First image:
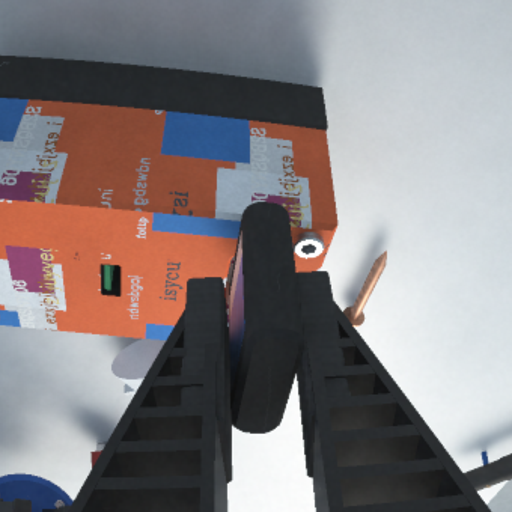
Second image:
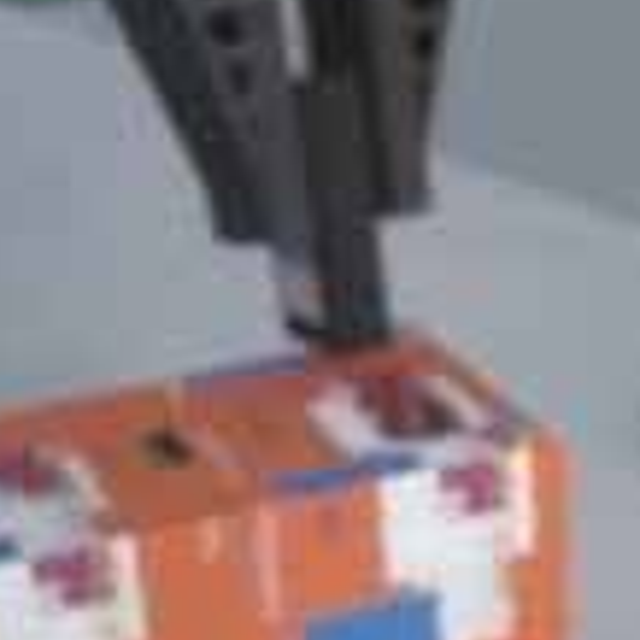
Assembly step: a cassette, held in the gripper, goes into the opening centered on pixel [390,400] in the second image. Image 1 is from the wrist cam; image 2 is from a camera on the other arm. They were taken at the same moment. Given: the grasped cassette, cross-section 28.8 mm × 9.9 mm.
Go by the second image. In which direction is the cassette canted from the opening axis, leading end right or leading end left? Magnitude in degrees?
4° right
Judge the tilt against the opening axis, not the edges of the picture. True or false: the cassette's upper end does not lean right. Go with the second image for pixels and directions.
true
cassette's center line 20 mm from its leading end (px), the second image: (317, 207)
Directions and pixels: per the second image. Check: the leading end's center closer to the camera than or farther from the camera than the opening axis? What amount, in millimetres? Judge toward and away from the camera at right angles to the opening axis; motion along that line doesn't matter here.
17.1 mm farther
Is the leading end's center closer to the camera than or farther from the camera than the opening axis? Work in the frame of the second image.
farther
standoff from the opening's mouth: 2.8 mm
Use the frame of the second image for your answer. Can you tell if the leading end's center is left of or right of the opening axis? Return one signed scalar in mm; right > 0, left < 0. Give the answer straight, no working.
-7.1
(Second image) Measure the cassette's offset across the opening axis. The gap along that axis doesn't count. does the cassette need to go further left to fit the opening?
no
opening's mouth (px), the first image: (248, 293)
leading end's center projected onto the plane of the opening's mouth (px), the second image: (339, 360)
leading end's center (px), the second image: (337, 342)
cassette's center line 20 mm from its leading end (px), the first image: (261, 317)
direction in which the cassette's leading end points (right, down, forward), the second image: [0.16, 0.92, 0.35]
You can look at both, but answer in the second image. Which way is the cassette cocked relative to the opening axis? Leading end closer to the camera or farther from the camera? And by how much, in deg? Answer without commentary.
11° closer
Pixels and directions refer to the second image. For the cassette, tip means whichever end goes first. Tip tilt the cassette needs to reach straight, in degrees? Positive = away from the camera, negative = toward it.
+11°
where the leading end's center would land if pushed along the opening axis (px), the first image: (257, 243)
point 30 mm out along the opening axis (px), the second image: (378, 191)
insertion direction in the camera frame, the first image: [-0.03, -0.80, 0.60]
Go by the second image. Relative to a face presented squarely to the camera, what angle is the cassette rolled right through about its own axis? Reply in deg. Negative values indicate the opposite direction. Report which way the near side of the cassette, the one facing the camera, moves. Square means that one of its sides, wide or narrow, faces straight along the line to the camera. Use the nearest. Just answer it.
18
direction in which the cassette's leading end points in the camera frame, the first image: [-0.05, -0.66, 0.75]
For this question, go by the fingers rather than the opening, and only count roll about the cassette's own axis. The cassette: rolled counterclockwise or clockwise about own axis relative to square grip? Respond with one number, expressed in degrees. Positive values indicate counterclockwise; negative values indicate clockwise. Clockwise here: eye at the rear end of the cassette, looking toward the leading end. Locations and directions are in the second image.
-11
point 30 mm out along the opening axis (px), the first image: (250, 404)
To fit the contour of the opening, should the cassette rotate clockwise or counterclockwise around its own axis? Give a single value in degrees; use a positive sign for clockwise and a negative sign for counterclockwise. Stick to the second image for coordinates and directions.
0
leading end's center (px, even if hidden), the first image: (257, 253)
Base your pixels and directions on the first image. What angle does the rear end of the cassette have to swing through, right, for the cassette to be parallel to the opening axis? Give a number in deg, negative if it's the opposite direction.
-1
